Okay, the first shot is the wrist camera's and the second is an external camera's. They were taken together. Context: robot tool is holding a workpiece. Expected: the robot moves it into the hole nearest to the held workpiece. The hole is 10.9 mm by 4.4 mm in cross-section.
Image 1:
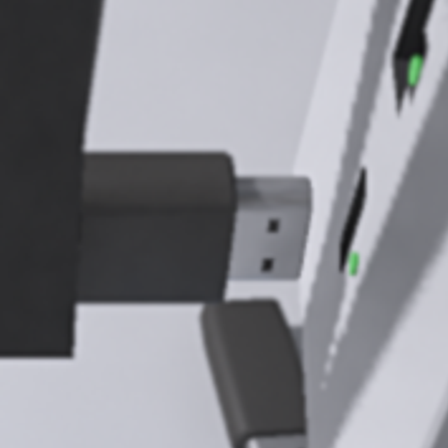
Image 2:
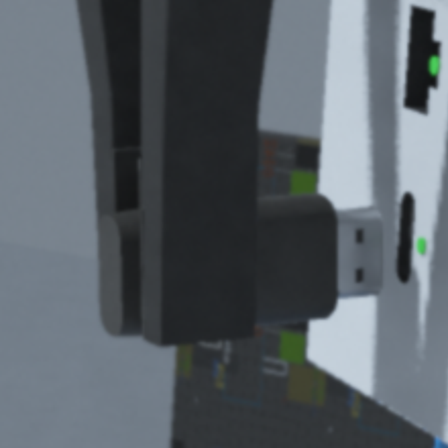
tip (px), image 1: (304, 229)
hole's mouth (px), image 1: (352, 220)
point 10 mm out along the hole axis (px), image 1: (234, 208)
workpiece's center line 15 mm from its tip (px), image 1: (127, 229)
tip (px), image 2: (375, 250)
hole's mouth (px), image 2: (405, 237)
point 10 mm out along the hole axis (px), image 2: (327, 237)
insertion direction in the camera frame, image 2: [0.94, -0.01, 0.35]
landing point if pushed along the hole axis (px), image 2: (404, 250)
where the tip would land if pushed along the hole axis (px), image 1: (348, 233)
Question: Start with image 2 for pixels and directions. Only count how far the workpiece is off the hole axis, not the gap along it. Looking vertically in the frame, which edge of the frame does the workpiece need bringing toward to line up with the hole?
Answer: The top edge
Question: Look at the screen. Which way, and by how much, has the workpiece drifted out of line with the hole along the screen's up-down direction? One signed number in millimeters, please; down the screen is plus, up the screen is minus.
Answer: +1.5 mm
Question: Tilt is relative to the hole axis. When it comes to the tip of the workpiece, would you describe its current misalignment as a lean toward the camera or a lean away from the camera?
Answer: Away
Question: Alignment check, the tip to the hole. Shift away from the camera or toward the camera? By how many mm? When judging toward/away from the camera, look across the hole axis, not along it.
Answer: toward, 0.3 mm
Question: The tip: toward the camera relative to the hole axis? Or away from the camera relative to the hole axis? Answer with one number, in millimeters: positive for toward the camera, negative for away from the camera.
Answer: -0.3
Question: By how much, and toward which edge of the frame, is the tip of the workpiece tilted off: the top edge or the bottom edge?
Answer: 4.5° toward the top edge
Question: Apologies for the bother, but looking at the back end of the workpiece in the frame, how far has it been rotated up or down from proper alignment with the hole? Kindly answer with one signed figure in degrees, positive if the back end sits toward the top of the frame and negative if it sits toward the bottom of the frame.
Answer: -4.5°
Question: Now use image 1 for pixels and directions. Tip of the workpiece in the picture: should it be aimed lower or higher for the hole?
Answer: lower
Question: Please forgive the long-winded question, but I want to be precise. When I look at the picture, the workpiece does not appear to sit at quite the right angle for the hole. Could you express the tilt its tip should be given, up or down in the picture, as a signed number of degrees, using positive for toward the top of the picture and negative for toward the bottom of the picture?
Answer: -5.8°
